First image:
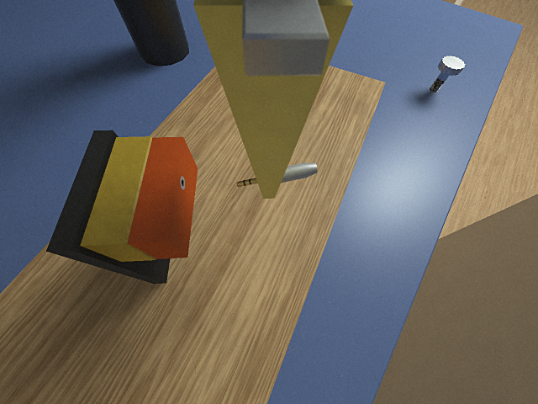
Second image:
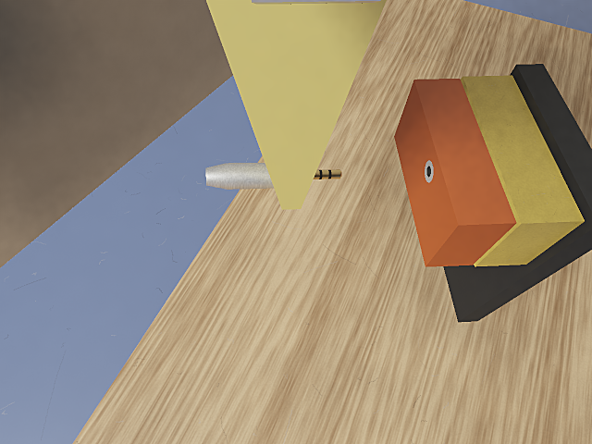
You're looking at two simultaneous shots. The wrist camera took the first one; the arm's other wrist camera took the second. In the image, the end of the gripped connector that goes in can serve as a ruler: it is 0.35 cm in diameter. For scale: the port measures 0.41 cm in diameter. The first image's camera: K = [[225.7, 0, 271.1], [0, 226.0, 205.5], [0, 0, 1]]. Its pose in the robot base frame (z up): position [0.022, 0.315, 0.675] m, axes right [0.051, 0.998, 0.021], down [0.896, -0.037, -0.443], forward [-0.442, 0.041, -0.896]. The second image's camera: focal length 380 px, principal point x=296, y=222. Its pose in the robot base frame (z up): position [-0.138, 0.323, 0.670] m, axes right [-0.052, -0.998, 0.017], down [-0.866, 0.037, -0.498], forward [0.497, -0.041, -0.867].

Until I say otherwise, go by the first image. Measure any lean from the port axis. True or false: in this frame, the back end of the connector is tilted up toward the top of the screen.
True
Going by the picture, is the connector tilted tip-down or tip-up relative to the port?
tip-down
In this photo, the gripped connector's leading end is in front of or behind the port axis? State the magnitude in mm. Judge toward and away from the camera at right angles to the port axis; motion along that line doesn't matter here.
Behind, 0.7 mm
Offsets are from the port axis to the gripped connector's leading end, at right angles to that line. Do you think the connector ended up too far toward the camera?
No
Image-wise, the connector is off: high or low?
Low
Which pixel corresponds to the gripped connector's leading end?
x=237, y=184
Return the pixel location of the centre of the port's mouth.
x=182, y=182
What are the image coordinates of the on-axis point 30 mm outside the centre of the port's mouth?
x=232, y=181
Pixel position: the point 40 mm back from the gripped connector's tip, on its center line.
x=301, y=171
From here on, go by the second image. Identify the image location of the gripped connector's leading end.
x=340, y=174
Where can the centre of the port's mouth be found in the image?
x=428, y=171
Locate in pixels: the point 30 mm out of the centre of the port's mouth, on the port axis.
x=348, y=174
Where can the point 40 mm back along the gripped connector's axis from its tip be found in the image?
x=232, y=176
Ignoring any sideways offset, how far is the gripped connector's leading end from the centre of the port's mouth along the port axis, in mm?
32.7 mm
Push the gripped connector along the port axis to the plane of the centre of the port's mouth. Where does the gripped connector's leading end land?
x=426, y=171
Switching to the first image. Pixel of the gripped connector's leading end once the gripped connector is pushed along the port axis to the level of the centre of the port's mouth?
x=183, y=186
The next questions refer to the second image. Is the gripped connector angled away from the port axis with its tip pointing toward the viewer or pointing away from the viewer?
Away
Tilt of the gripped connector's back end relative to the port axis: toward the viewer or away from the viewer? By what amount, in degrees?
Toward, 11°
